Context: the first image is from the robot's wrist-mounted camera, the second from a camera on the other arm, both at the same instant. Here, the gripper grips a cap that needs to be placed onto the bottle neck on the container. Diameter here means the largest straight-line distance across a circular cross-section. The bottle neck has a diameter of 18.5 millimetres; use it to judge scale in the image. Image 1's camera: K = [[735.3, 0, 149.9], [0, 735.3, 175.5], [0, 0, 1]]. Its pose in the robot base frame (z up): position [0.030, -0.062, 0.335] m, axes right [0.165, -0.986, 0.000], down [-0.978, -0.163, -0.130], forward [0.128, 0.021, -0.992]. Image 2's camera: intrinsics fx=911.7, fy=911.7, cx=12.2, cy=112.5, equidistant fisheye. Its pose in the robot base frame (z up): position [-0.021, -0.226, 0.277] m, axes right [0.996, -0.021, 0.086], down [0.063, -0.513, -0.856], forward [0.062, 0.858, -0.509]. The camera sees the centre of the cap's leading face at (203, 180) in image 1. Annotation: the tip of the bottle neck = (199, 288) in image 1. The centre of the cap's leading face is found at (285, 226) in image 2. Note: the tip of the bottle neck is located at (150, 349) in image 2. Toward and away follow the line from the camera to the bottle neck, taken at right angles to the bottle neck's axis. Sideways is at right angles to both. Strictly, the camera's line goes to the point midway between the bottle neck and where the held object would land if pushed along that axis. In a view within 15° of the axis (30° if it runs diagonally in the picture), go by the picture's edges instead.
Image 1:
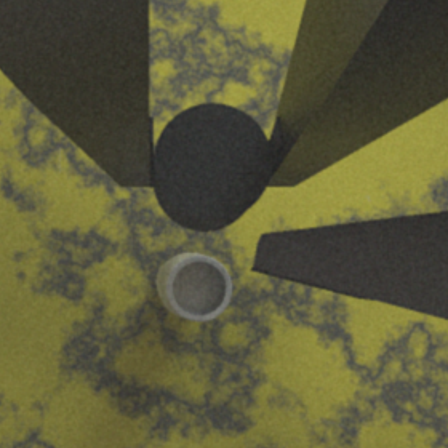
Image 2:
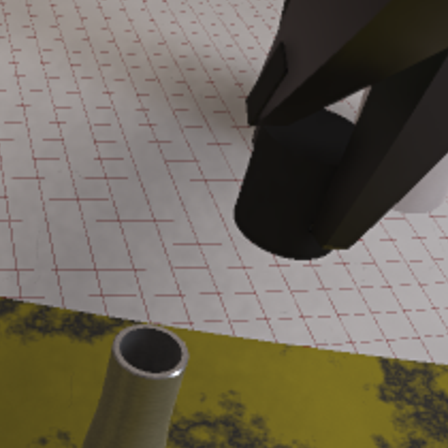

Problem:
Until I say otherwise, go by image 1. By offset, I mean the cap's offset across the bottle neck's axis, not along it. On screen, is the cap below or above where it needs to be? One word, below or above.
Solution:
above
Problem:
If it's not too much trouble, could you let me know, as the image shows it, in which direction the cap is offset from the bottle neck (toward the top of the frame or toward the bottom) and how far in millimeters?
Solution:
Toward the top of the frame, 26 mm
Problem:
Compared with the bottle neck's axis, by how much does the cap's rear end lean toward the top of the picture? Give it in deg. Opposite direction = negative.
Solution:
+3
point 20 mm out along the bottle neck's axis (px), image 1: (204, 289)
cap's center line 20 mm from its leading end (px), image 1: (211, 164)
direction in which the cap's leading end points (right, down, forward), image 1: [0.00, 0.17, 0.98]
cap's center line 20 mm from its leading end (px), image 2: (311, 152)
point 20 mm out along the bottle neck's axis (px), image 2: (166, 287)
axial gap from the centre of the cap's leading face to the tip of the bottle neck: 35 mm
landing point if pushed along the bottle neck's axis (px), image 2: (248, 335)
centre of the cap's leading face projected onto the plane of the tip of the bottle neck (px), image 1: (195, 195)
